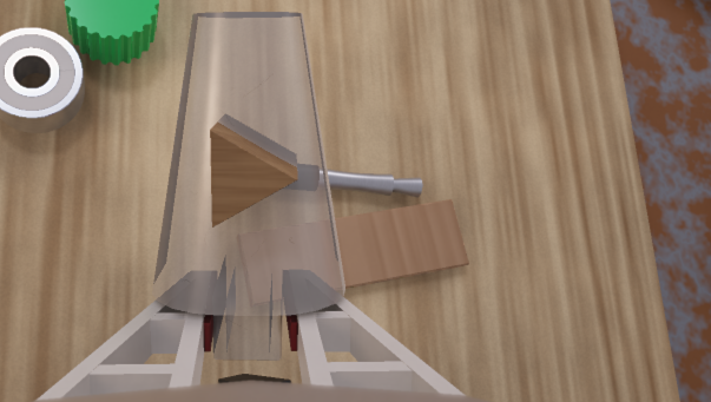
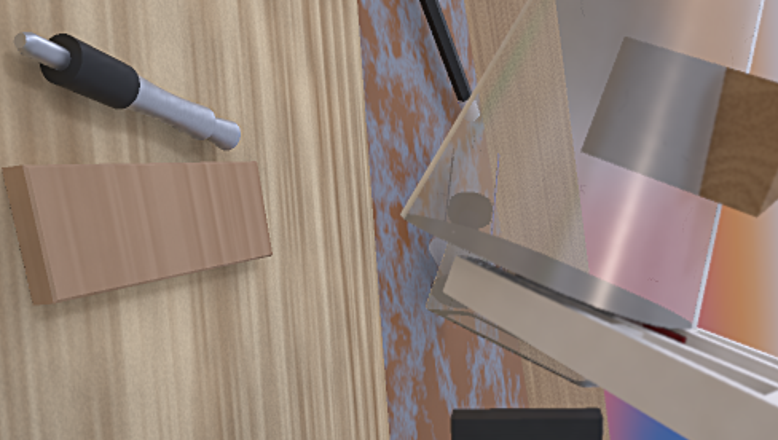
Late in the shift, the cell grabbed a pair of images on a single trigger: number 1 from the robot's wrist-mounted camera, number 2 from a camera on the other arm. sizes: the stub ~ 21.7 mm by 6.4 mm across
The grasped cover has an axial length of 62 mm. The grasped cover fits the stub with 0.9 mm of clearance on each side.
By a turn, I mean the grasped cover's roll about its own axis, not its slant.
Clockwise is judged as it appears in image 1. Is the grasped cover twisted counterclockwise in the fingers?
No
